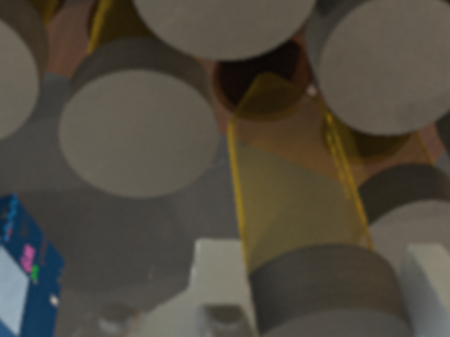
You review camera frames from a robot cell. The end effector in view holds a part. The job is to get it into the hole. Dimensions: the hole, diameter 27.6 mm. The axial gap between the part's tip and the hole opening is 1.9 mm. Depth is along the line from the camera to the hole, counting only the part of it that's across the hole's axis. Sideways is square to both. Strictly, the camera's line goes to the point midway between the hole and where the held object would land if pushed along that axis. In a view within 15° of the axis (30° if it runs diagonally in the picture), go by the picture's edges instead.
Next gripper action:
It's lined up and straight, so slide it straight in.
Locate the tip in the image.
(267, 82)
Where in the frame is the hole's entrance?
(266, 78)
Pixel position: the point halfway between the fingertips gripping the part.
(318, 288)
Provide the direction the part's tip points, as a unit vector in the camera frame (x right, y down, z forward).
[0.03, -0.76, 0.64]
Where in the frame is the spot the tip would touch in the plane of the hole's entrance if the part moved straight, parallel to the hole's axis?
(266, 78)
